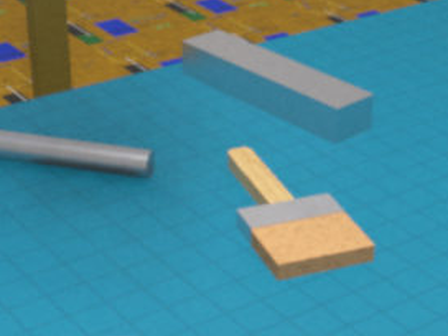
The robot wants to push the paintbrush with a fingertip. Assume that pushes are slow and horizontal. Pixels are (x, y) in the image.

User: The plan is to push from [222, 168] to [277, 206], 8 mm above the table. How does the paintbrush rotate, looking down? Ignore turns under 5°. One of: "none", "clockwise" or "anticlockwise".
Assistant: clockwise
